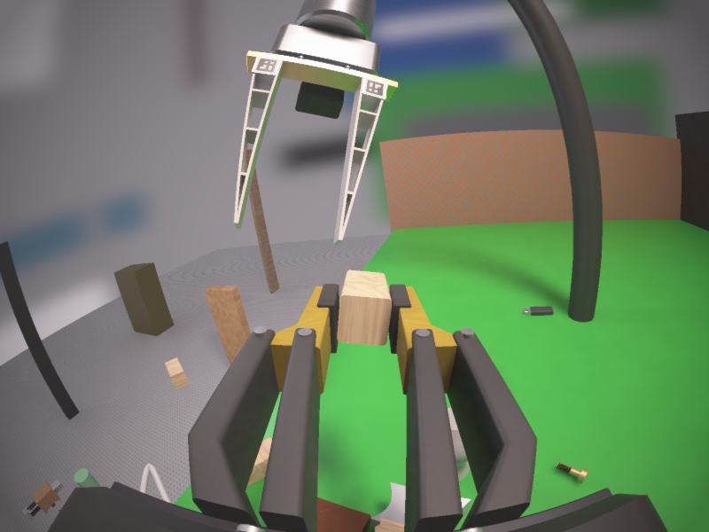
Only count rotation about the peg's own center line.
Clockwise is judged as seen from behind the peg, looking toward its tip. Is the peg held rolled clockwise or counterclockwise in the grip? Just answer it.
clockwise

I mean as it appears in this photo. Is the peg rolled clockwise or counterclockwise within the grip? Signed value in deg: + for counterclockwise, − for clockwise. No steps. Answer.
-5

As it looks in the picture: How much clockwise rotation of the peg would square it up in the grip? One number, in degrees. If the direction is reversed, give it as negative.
-5
